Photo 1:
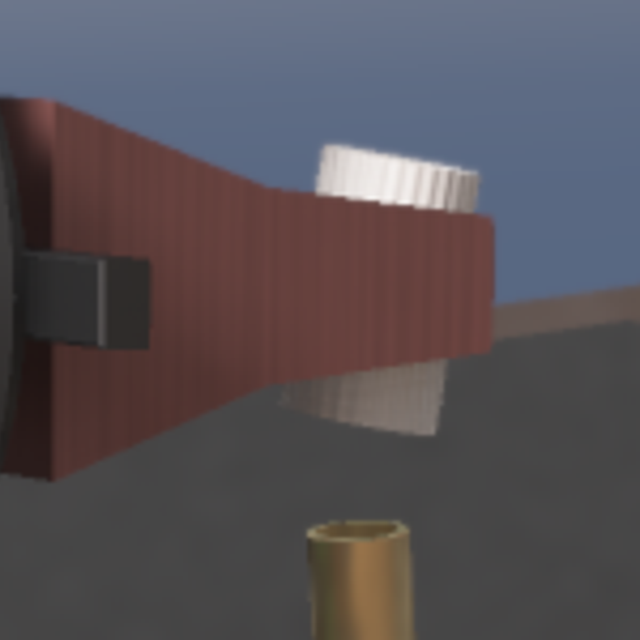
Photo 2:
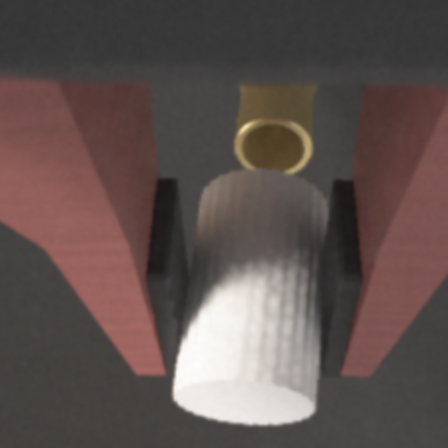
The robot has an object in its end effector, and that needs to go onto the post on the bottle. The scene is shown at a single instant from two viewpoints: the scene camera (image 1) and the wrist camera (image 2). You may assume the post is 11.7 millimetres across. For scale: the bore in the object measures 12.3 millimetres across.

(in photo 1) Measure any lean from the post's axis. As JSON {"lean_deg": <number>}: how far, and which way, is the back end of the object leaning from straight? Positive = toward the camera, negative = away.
{"lean_deg": -6}

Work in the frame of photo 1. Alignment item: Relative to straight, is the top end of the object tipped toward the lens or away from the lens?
The top end is tipped 6° away from the lens.

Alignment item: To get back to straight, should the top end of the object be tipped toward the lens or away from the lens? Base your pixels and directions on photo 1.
The top end should be tipped 6° toward the lens.

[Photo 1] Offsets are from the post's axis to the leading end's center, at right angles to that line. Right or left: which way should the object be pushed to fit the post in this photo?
It should be pushed to the left.

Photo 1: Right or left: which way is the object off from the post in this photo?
It's off to the right.

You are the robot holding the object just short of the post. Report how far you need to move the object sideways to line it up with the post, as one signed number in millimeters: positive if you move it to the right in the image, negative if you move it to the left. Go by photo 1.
-1 mm

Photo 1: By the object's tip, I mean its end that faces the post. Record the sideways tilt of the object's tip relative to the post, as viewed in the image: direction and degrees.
Left, 13°

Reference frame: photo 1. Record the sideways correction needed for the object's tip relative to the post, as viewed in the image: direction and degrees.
Right, 13°

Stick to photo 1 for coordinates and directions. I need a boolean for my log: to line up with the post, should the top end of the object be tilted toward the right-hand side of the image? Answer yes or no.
no
